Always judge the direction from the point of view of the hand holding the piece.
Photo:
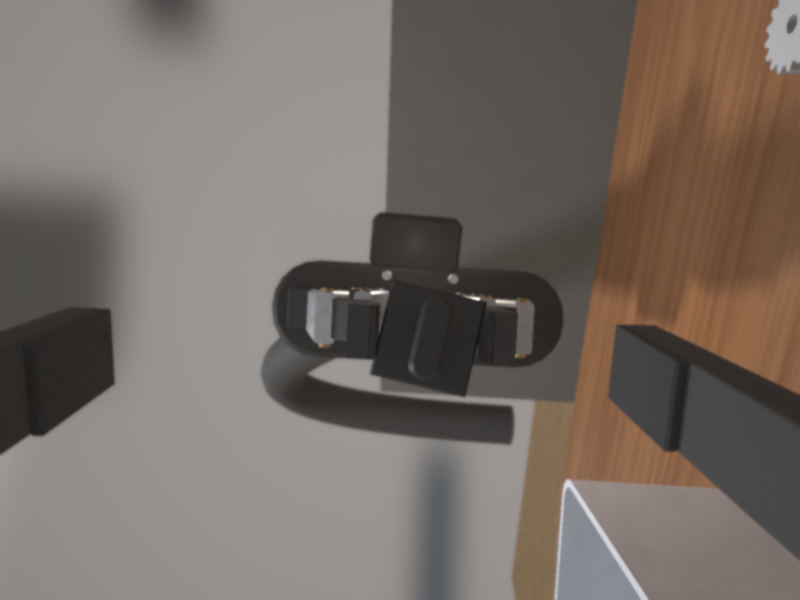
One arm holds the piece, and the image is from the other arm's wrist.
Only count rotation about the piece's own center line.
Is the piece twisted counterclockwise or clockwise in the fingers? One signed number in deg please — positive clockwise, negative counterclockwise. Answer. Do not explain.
-10
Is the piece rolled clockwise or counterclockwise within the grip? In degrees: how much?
10° counterclockwise
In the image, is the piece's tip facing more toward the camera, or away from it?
Toward
